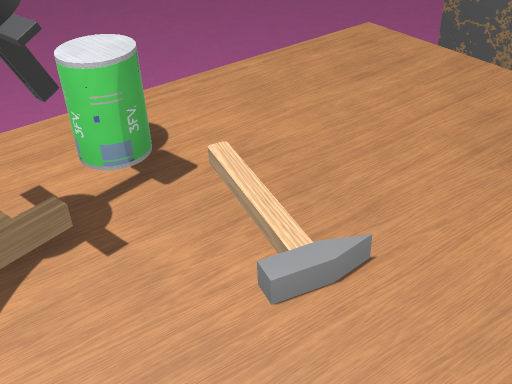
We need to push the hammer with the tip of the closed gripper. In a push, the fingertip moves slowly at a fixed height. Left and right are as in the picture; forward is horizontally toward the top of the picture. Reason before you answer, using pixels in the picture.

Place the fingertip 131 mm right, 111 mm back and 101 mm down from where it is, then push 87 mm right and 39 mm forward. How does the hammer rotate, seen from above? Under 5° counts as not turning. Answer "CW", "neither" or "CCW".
Center of mass: [301, 257]
Path: [222, 288] to [340, 248]
Looking along the push, its line passes 7 mm right of the center of mass.
Pushing on the right turns it counterclockwise.
Answer: CCW
